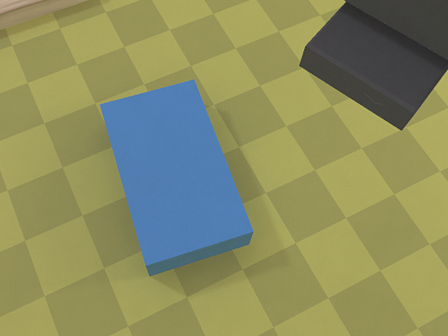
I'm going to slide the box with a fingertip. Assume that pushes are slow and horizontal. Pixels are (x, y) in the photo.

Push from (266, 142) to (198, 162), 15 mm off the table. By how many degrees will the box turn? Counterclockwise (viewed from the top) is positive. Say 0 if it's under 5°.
0
